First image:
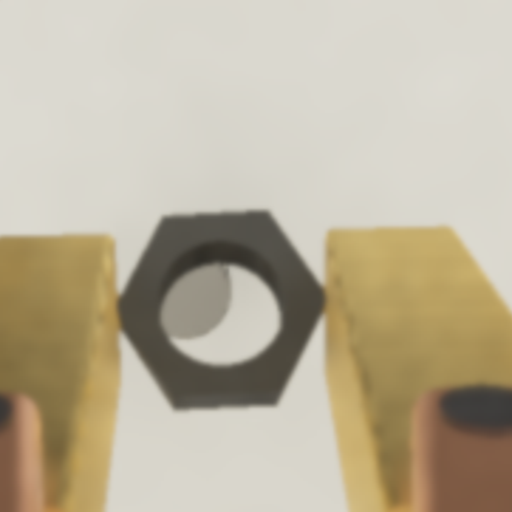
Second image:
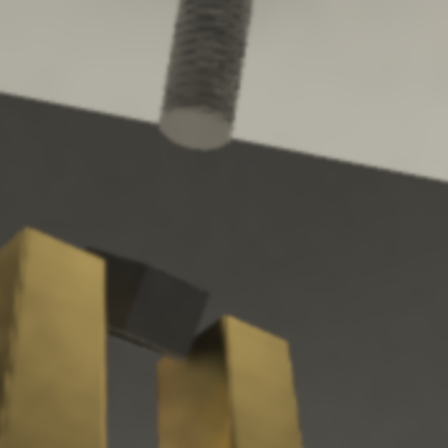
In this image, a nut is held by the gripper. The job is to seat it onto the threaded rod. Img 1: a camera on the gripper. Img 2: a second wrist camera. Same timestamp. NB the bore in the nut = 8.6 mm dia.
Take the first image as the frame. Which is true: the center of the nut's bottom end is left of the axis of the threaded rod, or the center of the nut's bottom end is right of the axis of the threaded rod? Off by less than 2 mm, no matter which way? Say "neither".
Right
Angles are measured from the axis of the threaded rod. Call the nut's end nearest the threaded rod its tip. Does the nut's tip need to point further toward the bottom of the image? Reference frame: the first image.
No
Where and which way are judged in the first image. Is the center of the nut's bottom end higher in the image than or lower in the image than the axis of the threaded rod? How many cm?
0.0 cm
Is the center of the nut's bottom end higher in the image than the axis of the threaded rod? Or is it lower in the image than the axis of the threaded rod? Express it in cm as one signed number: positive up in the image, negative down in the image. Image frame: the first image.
0.0
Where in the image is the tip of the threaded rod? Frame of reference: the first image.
(185, 294)
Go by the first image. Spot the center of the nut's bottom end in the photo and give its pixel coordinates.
(219, 322)
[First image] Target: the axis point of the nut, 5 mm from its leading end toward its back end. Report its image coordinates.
(220, 307)
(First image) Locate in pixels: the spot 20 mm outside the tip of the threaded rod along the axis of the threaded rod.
(181, 328)
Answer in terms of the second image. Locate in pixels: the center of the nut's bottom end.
(148, 274)
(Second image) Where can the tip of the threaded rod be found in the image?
(195, 131)
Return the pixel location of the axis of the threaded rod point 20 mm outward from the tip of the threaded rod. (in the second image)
(166, 307)
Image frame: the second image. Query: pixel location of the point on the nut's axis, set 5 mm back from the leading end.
(130, 321)
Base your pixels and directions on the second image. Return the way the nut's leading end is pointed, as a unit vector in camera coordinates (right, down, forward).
[0.35, -0.94, 0.00]
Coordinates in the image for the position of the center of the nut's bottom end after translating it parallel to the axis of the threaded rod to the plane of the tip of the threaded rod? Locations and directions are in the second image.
(174, 119)
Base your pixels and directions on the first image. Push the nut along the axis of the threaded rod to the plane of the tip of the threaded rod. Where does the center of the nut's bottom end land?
(217, 293)
